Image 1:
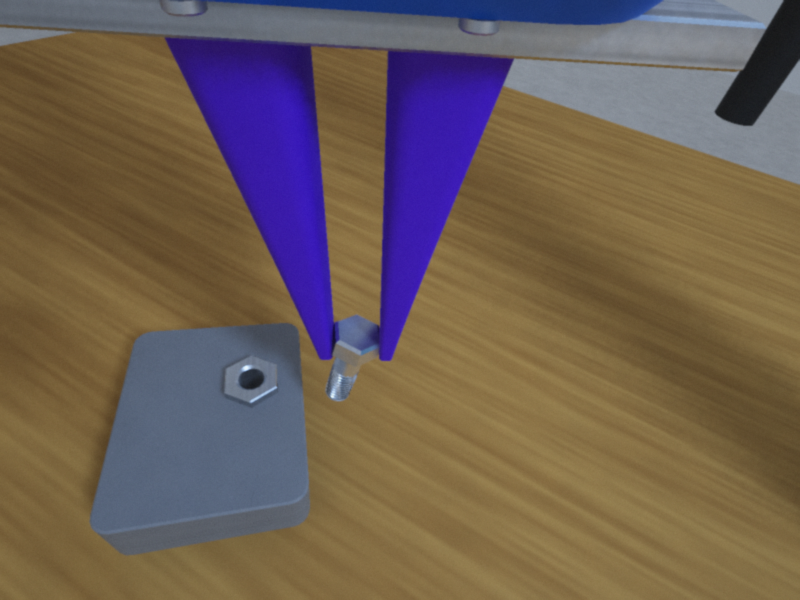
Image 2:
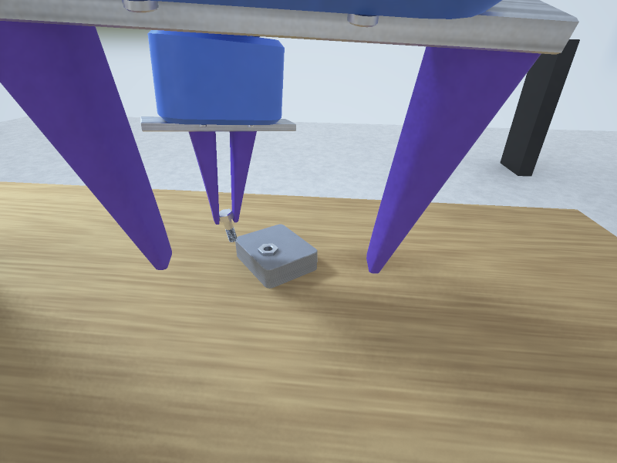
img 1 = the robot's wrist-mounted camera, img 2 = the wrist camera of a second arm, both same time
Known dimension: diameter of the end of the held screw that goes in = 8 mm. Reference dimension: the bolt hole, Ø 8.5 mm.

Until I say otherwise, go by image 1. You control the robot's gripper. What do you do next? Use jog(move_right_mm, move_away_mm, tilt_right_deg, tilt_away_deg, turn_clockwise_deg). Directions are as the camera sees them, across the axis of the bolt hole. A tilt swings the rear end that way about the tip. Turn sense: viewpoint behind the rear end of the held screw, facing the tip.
jog(-26.8, 16.0, -9, 2, 0)
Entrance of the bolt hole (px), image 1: [251, 377]
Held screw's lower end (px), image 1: [337, 390]
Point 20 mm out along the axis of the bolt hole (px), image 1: [243, 340]
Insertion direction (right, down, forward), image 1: [-0.14, 0.68, 0.72]
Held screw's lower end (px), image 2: [233, 240]
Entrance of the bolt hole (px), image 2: [268, 248]
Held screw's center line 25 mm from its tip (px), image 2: [225, 216]
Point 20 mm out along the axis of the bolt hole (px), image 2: [267, 229]
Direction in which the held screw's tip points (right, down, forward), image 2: [0.14, 0.83, 0.54]
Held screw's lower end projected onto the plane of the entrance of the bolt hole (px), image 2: [234, 249]
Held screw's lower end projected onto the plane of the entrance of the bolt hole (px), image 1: [336, 407]
